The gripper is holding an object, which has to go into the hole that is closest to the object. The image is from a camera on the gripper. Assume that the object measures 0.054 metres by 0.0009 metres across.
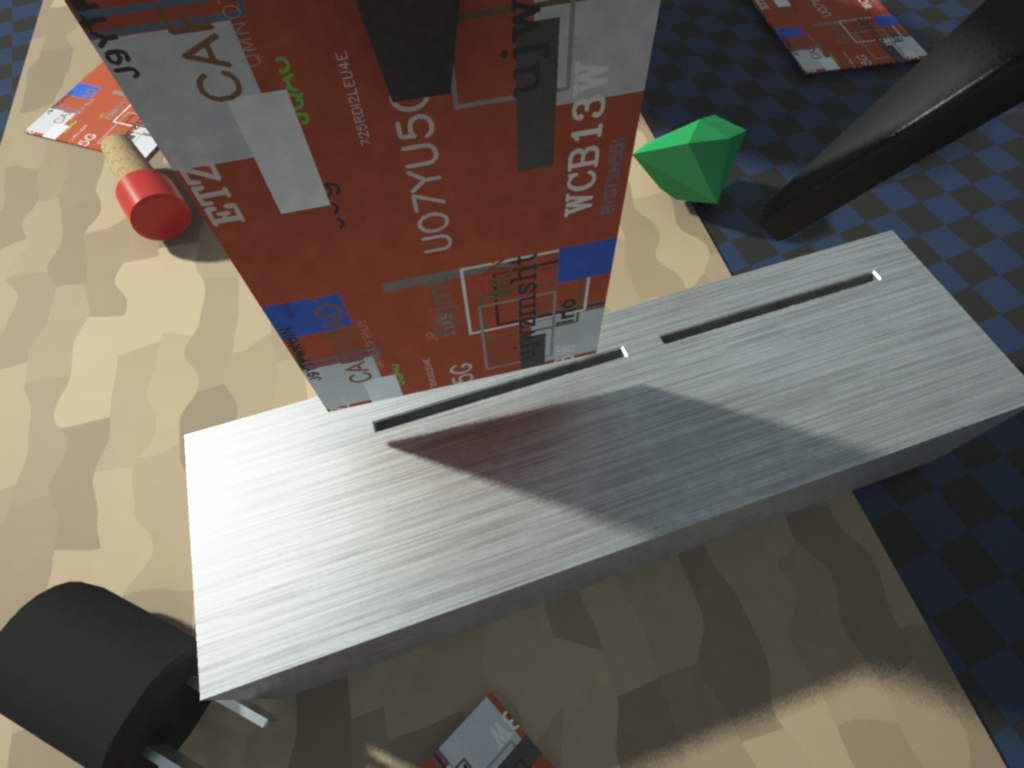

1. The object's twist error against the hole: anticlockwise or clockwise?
The twist error is clockwise.

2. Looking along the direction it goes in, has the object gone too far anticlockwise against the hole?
No

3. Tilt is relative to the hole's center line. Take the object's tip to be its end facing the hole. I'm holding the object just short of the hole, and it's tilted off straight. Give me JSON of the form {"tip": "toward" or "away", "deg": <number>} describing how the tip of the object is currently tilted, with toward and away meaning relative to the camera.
{"tip": "toward", "deg": 2}

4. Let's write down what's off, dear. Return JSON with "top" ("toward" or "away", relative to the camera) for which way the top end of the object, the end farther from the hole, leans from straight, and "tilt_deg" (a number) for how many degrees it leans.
{"top": "away", "tilt_deg": 2}

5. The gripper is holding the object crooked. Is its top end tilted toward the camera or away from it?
away

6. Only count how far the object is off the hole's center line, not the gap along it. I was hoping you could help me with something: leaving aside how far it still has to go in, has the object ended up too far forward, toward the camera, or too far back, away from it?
forward

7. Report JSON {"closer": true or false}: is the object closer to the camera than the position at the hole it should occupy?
{"closer": true}

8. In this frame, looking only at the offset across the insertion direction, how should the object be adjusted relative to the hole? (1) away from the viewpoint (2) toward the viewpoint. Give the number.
1

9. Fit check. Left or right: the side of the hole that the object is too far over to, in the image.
Left

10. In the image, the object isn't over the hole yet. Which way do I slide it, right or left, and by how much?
Right, 7.6 mm

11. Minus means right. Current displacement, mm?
7.6 mm
